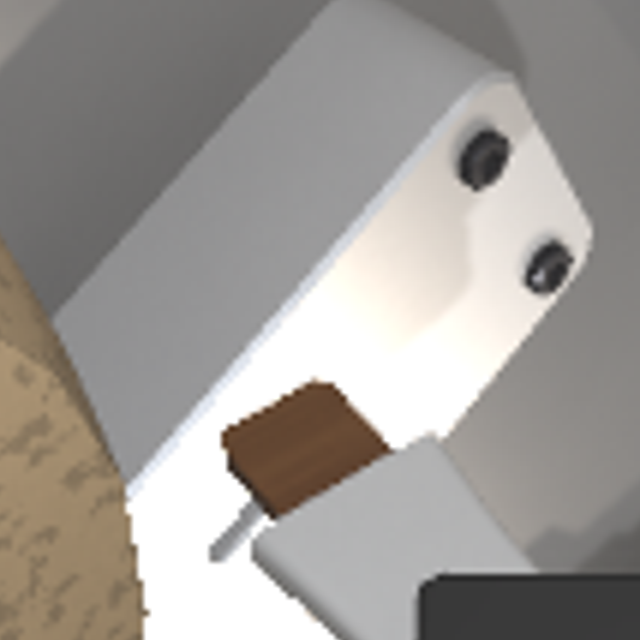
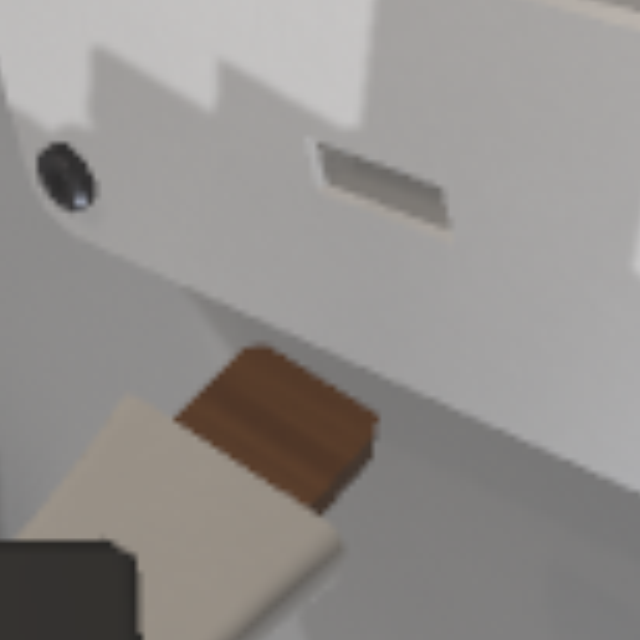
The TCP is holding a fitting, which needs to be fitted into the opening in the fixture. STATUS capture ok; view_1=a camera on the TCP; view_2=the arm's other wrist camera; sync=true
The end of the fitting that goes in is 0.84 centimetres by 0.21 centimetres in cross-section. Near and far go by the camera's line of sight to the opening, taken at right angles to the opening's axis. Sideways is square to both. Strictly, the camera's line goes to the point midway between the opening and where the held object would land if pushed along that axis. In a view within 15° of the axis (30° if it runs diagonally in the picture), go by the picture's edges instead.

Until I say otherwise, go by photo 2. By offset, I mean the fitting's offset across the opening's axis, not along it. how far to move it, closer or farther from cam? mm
closer, 11.4 mm
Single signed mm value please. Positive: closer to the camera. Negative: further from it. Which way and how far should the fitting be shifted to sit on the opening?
11.4
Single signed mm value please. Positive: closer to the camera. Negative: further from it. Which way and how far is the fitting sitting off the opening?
-11.4
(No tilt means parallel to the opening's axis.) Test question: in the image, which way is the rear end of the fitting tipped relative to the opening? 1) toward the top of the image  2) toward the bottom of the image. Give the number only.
2
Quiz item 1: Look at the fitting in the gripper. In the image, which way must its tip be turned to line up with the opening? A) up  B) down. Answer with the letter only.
B
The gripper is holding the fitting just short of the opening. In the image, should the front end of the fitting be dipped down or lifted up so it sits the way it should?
down
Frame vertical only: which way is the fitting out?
Toward the bottom
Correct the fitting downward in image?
No
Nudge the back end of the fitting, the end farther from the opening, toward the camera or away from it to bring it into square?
Away from it
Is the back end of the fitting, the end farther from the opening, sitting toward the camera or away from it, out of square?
Toward the camera
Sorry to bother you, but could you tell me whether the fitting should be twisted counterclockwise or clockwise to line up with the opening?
Counterclockwise
